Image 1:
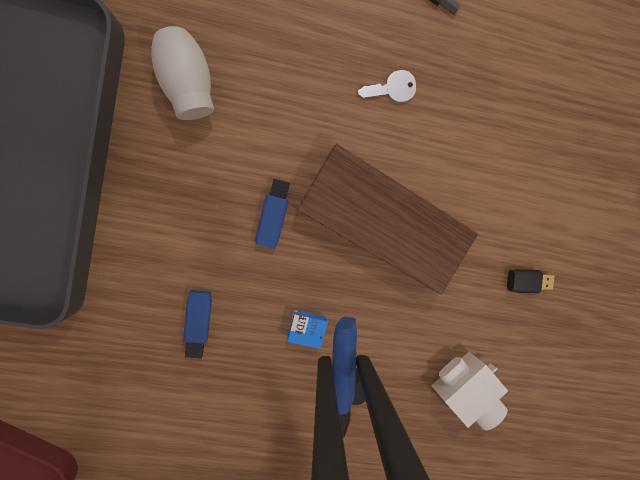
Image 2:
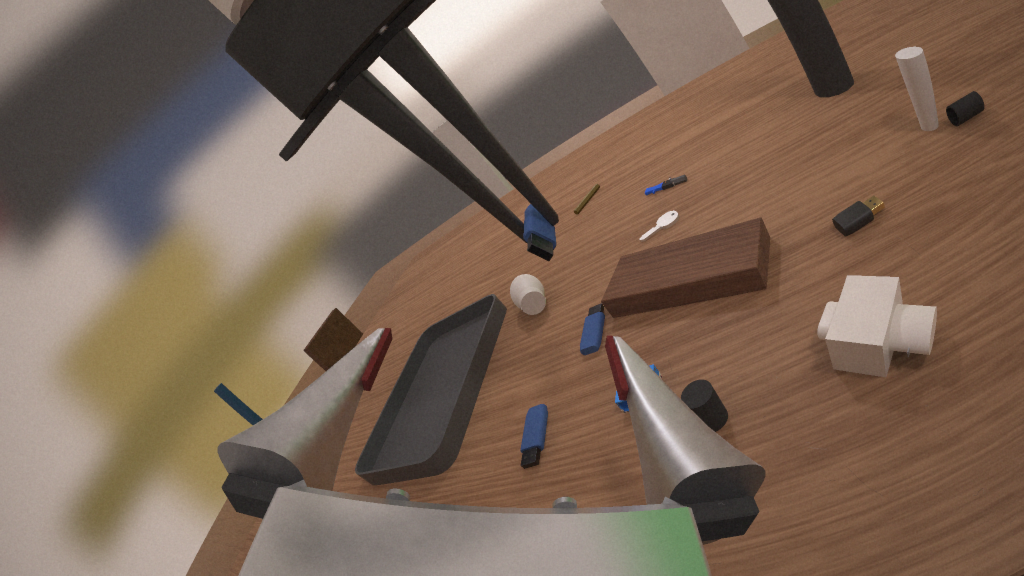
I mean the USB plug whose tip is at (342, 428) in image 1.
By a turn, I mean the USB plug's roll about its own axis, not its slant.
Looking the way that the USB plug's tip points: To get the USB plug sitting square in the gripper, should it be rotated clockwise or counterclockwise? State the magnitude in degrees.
21° counterclockwise

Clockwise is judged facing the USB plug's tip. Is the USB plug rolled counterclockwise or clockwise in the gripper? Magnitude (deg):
21° counterclockwise

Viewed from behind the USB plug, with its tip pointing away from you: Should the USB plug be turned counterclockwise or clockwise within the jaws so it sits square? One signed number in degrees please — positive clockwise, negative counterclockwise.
-21

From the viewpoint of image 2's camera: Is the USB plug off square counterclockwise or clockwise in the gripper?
Counterclockwise
